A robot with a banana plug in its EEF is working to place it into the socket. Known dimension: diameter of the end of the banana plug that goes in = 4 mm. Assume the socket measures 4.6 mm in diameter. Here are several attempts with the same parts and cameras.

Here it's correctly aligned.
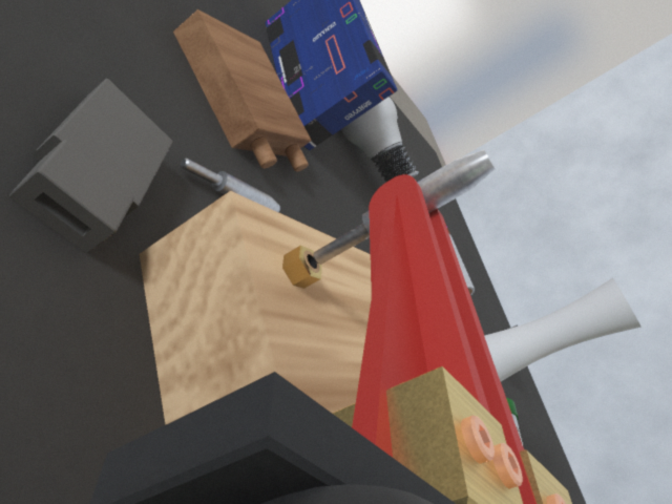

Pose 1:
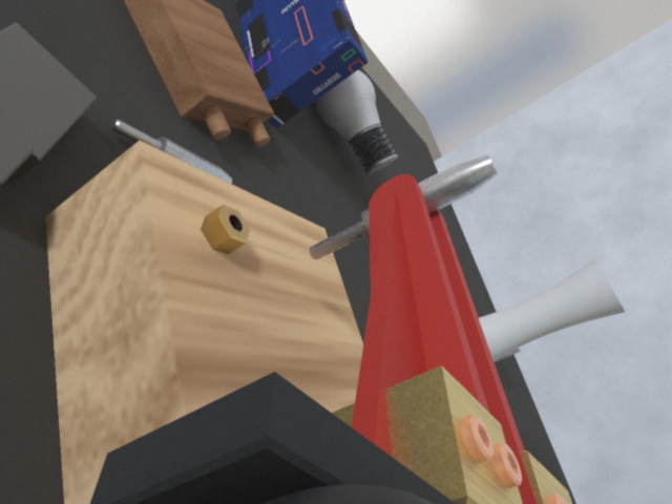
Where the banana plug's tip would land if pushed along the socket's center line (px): (298, 261)
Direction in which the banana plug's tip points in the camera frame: [-0.84, 0.41, 0.34]
